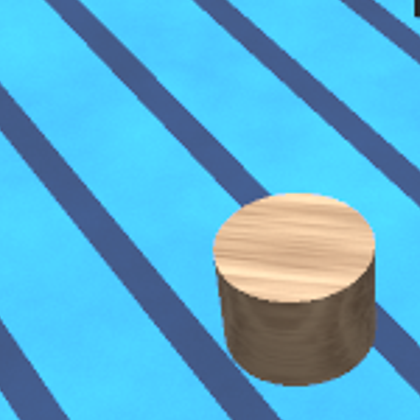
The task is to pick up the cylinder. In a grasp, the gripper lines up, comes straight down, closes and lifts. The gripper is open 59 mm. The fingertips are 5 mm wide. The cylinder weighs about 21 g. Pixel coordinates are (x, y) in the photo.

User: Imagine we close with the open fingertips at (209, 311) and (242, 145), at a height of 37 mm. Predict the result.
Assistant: The fingers miss it, and close on air.
